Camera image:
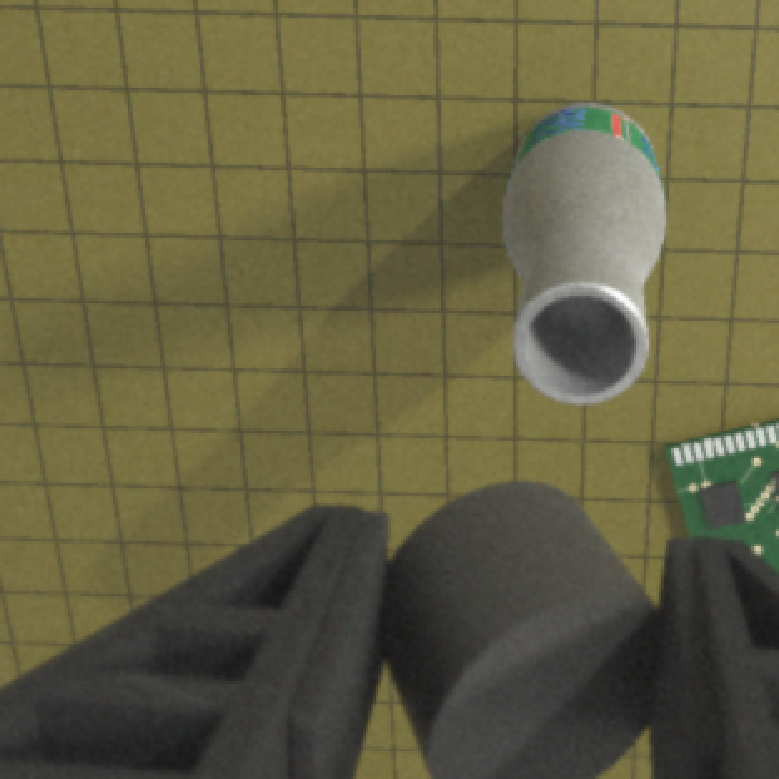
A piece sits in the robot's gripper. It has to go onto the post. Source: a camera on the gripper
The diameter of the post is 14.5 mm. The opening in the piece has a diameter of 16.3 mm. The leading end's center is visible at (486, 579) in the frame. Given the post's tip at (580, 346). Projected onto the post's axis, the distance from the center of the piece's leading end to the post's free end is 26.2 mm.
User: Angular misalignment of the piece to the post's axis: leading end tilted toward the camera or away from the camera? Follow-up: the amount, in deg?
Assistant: toward, 1°
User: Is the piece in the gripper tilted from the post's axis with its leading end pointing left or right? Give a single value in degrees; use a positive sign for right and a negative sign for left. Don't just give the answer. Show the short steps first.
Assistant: Leading end at (486, 579)
10 mm back along its center line: (536, 667)
If it were straight, that would be at (472, 671)
The difference has a component of 63.1 px right
At about 13.49 px/mm, that's 63.1 / 13.49 = 4.7 mm
Its tail end leans asin(4.7 / 10) = 28° that way, so its leading end points left
Answer: -28
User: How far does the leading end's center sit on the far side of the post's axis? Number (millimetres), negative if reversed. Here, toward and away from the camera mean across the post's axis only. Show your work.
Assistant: Leading end at (486, 579), post at (580, 346)
Gap along the axis ≈ 26.2 mm
Pushed straight on, it lands at (511, 416)
Its miss has a component of 76.5 px away from the camera
Scale that way ≈ 8.26 px/mm
Offset = 76.5 / 8.26 = 9.3 mm
Answer: 9.3
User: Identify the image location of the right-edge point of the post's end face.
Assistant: (648, 352)
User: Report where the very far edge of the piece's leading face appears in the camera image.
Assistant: (478, 669)
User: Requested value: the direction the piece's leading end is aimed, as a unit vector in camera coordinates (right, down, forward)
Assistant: [-0.45, -0.36, 0.82]
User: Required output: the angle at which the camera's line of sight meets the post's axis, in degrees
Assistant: 26°
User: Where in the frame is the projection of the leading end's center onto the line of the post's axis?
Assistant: (576, 492)
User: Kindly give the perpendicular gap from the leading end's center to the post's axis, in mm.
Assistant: 11.4 mm
